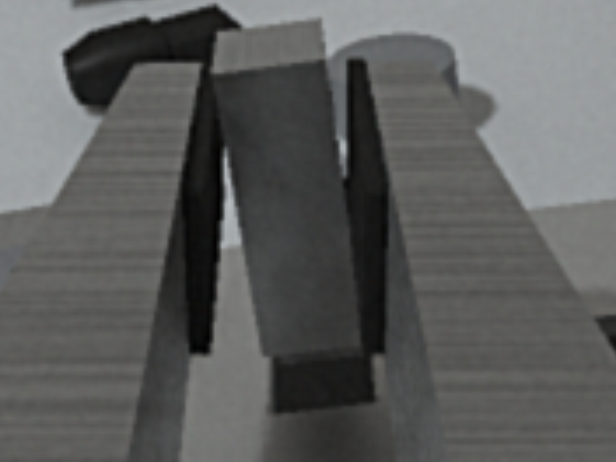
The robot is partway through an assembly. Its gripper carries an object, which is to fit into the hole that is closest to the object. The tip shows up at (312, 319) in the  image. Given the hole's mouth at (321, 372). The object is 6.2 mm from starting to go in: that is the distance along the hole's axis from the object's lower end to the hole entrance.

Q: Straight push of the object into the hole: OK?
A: Yes. It's lined up and straight, so push it straight in.

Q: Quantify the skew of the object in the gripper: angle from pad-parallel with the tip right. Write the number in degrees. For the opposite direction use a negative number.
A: 8

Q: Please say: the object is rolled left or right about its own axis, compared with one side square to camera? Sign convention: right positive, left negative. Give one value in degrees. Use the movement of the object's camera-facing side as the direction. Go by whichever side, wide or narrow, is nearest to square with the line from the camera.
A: -4

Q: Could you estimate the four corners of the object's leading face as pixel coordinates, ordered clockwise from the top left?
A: (263, 296), (359, 284), (366, 345), (262, 357)

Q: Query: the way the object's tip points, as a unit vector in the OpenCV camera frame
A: [0.15, 0.94, 0.31]

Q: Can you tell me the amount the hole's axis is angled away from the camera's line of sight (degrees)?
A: 52°
